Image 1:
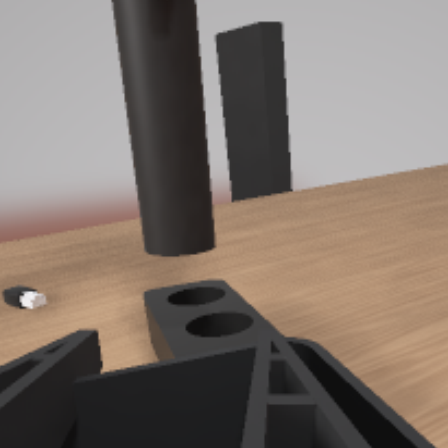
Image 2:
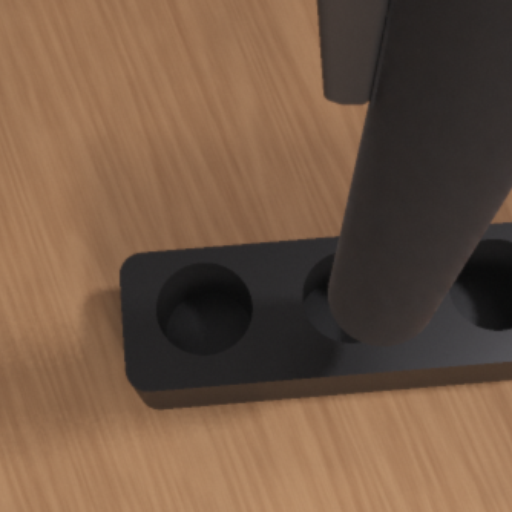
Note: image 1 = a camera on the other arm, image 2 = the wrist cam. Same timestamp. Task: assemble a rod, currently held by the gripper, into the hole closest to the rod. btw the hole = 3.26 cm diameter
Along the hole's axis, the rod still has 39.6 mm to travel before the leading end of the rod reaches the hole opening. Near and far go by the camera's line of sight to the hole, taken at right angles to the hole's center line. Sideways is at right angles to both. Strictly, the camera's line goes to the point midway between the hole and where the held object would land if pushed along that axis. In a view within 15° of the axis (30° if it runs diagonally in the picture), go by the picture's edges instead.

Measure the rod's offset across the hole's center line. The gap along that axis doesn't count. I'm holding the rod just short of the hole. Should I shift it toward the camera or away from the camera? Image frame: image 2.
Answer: I should shift it away from the camera.
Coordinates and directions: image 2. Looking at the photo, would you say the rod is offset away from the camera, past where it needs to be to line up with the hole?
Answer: No
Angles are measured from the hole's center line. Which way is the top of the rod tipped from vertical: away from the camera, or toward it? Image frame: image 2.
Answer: away
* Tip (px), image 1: (180, 248)
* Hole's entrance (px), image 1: (219, 324)
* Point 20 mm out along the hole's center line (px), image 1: (214, 284)
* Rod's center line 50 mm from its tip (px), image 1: (167, 125)
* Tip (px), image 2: (381, 294)
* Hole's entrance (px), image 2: (350, 296)
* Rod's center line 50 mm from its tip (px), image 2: (416, 210)
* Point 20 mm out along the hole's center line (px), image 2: (358, 274)
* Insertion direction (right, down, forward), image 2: [0.00, 0.15, 0.99]
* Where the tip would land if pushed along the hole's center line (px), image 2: (363, 334)
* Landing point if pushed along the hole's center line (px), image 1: (192, 331)
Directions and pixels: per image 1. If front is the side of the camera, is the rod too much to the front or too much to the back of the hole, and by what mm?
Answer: Too much to the front, 5 mm.
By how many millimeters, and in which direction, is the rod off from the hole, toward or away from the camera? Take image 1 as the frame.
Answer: 5 mm toward the camera
